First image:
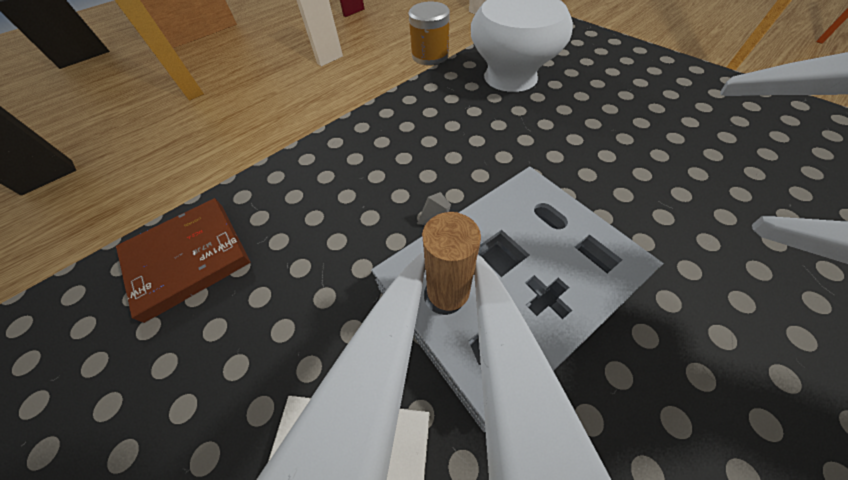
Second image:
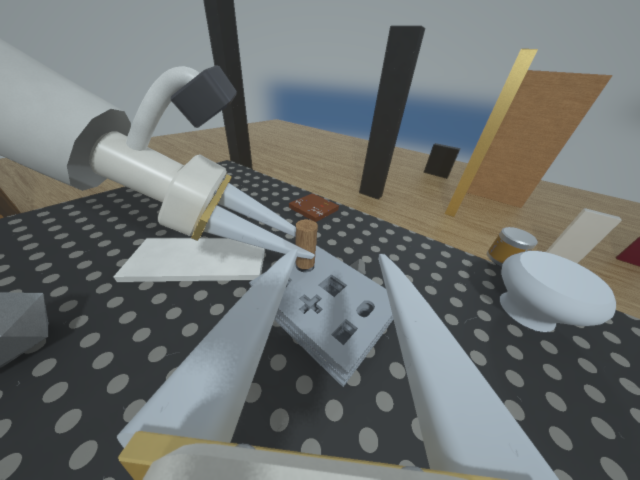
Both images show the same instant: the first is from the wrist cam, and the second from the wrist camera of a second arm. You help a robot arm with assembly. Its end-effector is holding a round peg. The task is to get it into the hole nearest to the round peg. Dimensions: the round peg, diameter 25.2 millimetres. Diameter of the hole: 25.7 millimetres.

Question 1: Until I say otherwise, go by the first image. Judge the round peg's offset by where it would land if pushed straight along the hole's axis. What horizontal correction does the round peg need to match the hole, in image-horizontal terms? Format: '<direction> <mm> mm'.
left 2.2 mm
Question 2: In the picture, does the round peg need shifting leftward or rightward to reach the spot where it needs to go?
It needs shifting leftward.
